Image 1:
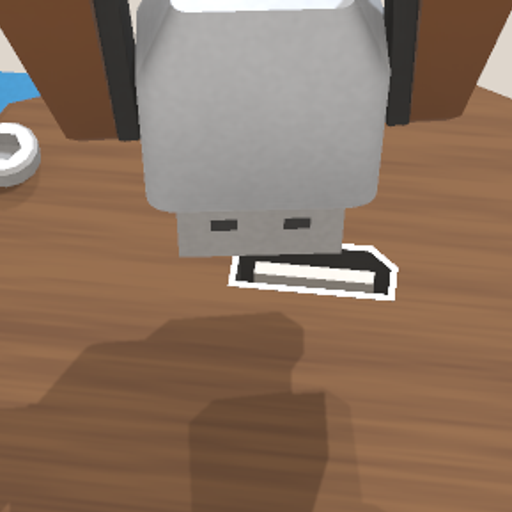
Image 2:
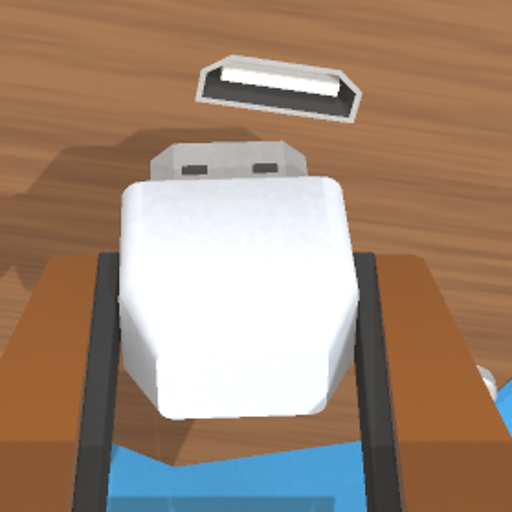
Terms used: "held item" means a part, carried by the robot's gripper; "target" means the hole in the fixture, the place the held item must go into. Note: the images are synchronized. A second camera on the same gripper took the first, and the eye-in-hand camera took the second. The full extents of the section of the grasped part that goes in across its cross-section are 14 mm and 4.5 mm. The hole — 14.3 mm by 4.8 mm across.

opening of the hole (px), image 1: [314, 267]
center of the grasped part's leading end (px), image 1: [259, 236]
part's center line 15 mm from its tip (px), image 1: [260, 111]
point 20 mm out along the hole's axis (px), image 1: [313, 120]
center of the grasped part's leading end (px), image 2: [228, 160]
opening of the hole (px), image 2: [280, 87]
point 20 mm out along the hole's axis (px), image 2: [286, 230]
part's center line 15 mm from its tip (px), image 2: [235, 269]
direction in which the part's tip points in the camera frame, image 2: [-0.04, -0.62, 0.78]
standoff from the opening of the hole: 8.0 mm
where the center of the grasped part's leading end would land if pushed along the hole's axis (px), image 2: [228, 106]
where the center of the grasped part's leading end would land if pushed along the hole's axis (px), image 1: [262, 290]

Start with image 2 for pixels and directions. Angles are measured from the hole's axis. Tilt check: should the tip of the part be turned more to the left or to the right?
right

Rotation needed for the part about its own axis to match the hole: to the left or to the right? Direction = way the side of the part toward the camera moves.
right

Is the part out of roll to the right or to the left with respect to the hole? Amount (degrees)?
left, 10.0 degrees

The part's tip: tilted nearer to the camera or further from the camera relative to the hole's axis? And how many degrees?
further, 2.8 degrees

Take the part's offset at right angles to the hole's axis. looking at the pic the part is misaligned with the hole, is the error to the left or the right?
to the left

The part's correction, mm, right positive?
5.0 mm

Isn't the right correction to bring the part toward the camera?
Yes

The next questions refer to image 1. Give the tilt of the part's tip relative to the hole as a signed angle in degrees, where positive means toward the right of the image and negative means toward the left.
-2.4°

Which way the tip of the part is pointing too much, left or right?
It points too much to the left.
